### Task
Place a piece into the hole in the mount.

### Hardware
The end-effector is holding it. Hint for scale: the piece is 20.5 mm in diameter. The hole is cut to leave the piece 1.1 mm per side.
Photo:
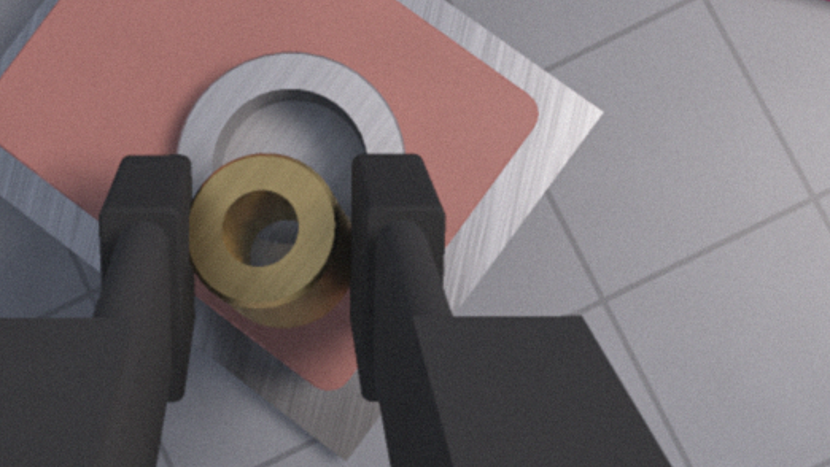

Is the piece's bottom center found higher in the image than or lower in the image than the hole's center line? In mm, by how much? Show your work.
Bottom at (285, 255), hole at (289, 165)
Gap along the axis ≈ 4.8 mm
Pushed straight in, it lands at (287, 255)
Its miss has a component of 89.5 px toward the bottom of the picture
Scale that way ≈ 6.89 px/mm
Offset = 89.5 / 6.89 = 13.0 mm
=> 13.0 mm lower

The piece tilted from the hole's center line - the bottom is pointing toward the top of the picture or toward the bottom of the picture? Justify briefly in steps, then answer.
Bottom at (285, 255)
10 mm back along its center line: (270, 239)
If it were straight, that would be at (281, 255)
The difference has a component of 15.7 px toward the top of the picture
At about 7.55 px/mm, that's 15.7 / 7.55 = 2.1 mm
Its tail end leans asin(2.1 / 10) = 12° that way, so its bottom points toward the bottom of the picture
=> down

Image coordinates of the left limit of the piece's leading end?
(215, 257)

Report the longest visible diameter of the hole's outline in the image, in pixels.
156

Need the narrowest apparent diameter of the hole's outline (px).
154

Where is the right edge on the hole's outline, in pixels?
(368, 165)

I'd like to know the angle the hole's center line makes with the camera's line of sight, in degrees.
5

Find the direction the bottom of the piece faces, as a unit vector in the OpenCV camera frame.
[0.21, 0.30, 0.93]

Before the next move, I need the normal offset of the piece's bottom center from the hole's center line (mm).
13.0
